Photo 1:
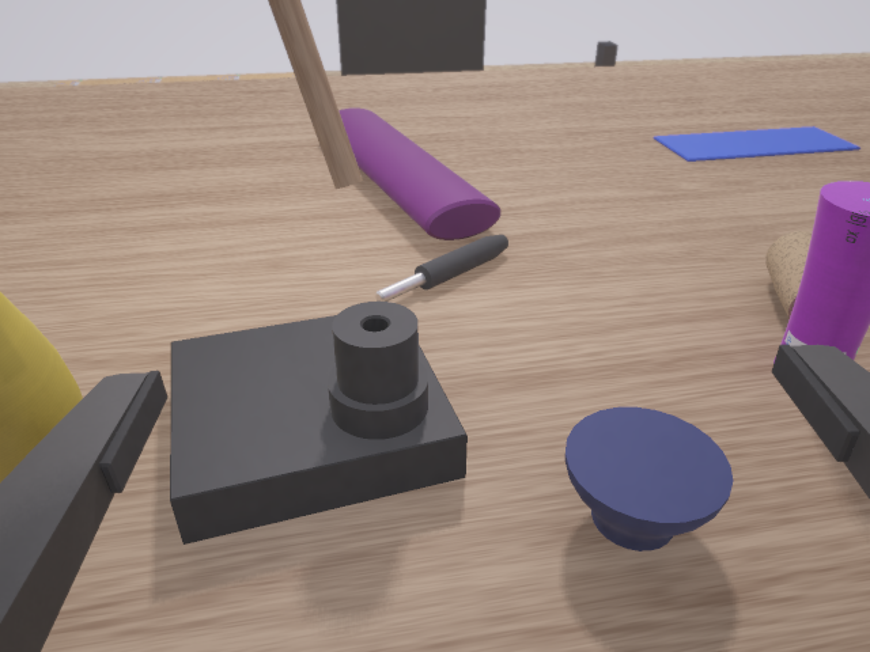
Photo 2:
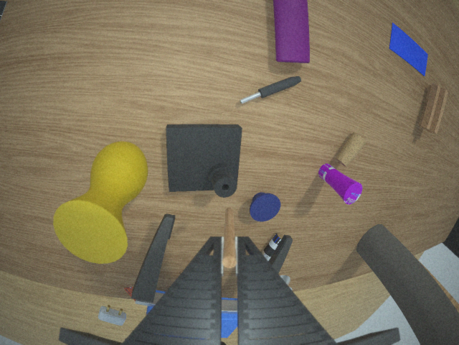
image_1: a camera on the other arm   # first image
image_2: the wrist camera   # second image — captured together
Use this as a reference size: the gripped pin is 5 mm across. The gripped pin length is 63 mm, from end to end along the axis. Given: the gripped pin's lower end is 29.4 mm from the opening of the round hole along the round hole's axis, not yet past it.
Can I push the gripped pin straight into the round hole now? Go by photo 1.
No. Tilt the gripped pin's back end 16 deg to the right and 16 deg toward the viewer, pivoting on its tip. Shift the gripped pin 3.3 mm to the right and 0.8 mm away from the viewer. Then guide it straight in.
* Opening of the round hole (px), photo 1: [375, 323]
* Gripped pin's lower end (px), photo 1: [349, 184]
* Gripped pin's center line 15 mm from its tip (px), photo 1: [318, 96]
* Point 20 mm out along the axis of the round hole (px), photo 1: [370, 231]
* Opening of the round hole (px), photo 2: [225, 187]
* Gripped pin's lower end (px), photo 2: [229, 211]
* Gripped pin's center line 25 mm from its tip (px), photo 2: [229, 225]
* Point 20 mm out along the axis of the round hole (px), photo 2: [231, 202]
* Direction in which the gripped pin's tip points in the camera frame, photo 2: [0.00, -0.11, 0.99]
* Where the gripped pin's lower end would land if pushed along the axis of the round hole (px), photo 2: [221, 188]
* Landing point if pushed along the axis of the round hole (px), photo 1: [358, 326]
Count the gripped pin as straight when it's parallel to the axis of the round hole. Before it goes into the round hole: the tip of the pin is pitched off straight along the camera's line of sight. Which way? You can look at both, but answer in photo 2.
Away from the lens
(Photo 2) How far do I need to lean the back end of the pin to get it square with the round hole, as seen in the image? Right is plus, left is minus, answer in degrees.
5°
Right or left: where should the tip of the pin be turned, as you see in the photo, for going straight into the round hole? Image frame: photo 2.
left
